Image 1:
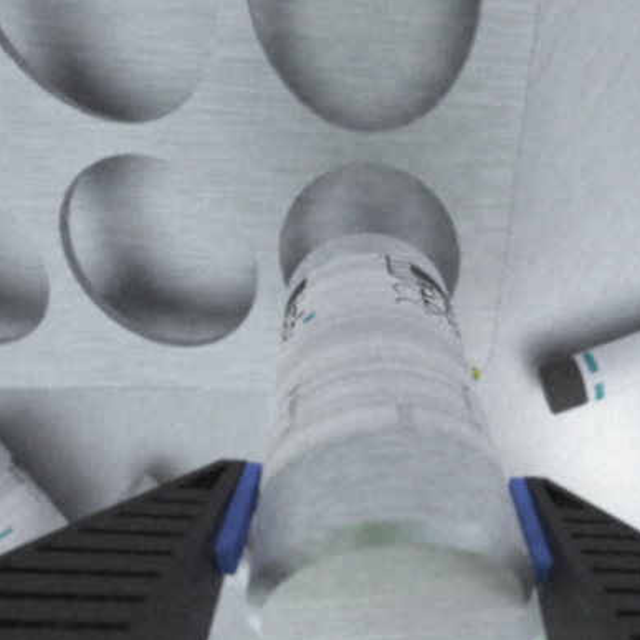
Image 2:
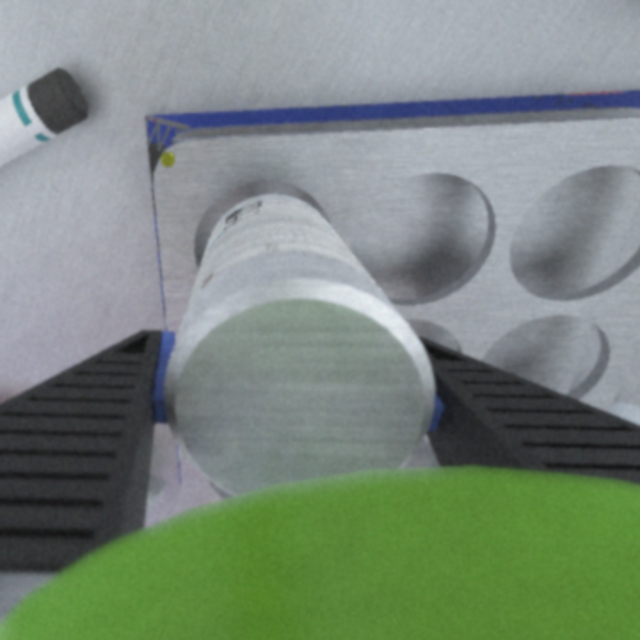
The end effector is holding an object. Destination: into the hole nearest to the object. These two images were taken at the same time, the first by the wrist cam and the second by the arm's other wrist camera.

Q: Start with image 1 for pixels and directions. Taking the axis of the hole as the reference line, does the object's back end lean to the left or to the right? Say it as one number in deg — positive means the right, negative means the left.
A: 3.9
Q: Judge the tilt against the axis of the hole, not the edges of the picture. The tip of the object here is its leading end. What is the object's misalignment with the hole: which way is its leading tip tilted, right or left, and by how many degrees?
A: Left, 3.9 degrees
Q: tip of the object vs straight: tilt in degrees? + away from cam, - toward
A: -7.1°
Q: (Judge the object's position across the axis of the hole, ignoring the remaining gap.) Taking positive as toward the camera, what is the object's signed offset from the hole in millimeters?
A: -5 mm
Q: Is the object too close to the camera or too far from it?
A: Too far
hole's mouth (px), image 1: [371, 265]
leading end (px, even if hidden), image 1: [368, 311]
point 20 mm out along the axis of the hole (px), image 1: [369, 293]
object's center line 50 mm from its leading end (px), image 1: [381, 460]
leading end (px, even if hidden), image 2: [270, 257]
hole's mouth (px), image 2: [262, 249]
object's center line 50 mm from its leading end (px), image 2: [281, 326]
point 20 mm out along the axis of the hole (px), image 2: [268, 274]
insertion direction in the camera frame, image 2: [0.03, -0.45, 0.89]
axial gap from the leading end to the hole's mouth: 19 mm
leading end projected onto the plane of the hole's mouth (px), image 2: [264, 235]
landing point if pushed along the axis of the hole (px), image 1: [369, 284]
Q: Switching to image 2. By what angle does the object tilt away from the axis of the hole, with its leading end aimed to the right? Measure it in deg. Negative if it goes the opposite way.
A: 1.6
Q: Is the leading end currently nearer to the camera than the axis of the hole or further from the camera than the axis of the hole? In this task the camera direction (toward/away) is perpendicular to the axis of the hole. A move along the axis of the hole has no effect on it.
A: nearer
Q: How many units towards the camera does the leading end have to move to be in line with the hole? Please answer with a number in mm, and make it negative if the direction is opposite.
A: -5
